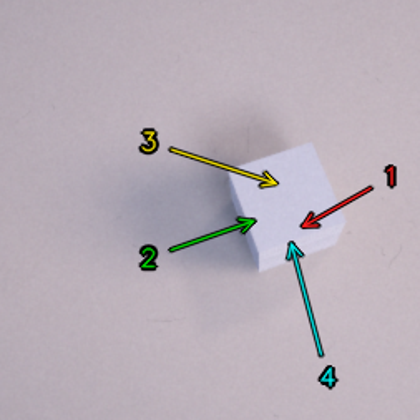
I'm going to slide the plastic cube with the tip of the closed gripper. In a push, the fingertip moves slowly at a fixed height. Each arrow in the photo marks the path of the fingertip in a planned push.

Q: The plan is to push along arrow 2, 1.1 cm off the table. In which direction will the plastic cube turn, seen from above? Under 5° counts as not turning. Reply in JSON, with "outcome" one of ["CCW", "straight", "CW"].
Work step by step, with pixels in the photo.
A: The push goes from (170, 250) to (253, 221).
In the photo, it goes mostly right.
The center of mass is at (284, 209).
The push's line passes through the center of mass.
Pushing right, through the center of mass, slides it with almost no turn.
Answer: {"outcome": "straight"}
